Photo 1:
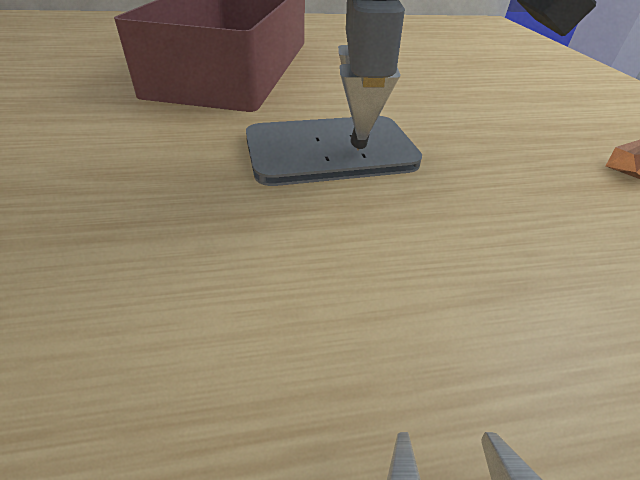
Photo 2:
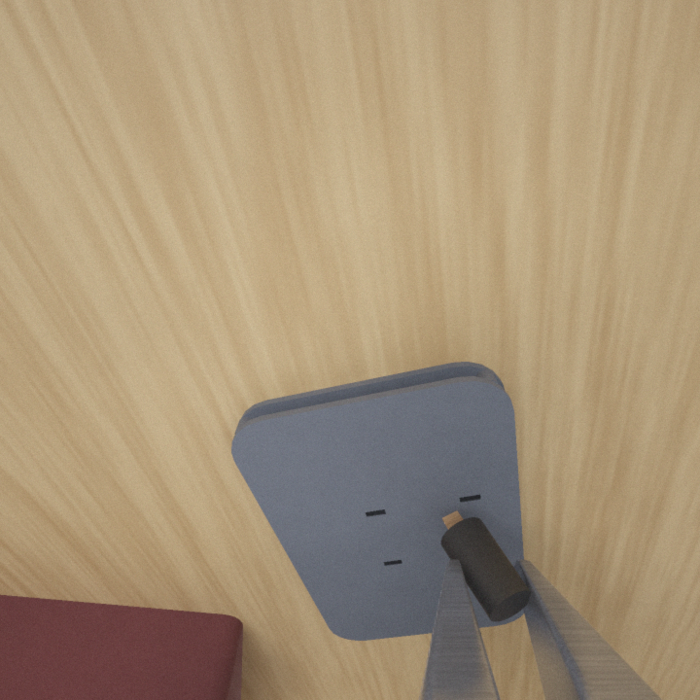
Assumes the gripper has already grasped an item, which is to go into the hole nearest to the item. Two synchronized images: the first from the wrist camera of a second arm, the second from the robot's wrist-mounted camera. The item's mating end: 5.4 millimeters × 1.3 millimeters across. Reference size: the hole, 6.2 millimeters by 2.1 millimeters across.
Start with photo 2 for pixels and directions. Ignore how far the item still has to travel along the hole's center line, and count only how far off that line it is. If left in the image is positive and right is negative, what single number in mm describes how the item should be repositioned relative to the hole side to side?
-7.5 mm

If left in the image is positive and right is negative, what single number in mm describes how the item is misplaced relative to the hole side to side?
+7.5 mm

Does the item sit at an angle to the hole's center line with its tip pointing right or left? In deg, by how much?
Left, 20°

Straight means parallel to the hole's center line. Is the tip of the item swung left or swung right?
It's swung left.

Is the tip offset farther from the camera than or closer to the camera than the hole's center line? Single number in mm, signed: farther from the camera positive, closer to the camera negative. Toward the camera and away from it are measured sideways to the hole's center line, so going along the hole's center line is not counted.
+2.8

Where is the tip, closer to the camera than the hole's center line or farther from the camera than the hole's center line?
Farther

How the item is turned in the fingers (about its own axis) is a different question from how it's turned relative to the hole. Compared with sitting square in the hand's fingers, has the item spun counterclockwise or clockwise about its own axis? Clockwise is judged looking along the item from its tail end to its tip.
Counterclockwise
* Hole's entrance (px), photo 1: (363, 155)
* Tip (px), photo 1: (357, 148)
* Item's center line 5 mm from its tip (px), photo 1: (358, 143)
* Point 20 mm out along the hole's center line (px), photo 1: (367, 131)
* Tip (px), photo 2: (449, 515)
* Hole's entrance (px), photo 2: (470, 498)
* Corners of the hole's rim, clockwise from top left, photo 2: (459, 497), (479, 494), (480, 499), (460, 502)
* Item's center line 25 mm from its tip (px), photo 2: (499, 588)
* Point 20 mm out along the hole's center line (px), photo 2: (487, 558)
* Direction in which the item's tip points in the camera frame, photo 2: [-0.33, -0.45, 0.83]
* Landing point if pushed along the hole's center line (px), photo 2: (448, 508)
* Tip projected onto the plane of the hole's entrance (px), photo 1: (356, 151)

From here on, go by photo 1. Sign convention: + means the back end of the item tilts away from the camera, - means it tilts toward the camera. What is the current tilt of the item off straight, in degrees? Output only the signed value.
-19

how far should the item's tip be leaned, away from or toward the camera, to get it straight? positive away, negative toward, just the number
-19°
